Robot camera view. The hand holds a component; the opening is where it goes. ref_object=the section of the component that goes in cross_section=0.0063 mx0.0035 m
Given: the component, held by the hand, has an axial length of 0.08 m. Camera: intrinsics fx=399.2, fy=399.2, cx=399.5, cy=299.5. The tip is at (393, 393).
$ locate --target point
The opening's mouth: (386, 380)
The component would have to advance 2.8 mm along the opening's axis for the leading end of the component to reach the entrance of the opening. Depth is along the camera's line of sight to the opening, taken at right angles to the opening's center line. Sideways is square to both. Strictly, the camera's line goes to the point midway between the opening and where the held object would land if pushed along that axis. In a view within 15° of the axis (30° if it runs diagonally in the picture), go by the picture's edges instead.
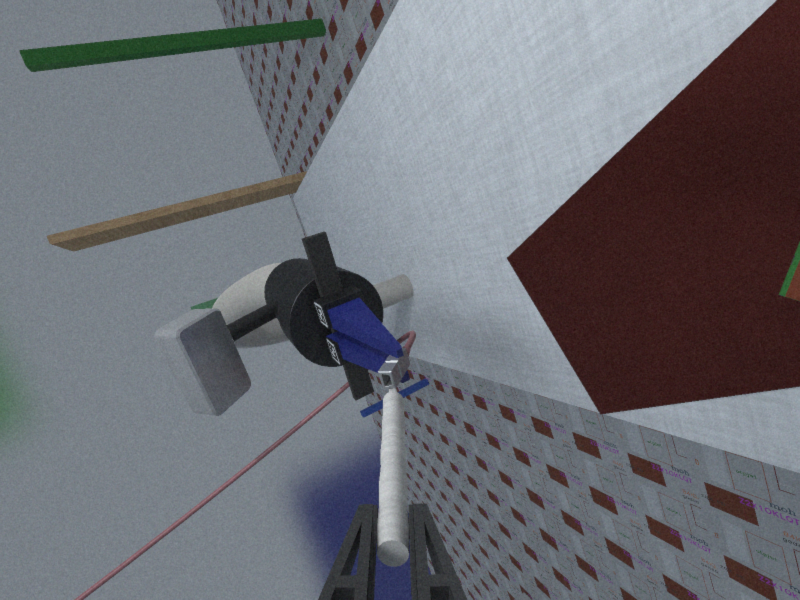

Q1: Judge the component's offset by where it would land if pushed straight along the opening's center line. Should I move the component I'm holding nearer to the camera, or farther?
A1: I should move it nearer.
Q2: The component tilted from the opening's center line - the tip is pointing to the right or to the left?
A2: left
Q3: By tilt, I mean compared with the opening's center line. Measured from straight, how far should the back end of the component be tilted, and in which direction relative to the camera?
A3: 13°, away from the camera
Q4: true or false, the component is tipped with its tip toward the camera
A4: false
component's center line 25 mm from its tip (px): (393, 427)
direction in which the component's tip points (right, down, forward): [-0.01, -0.36, 0.93]
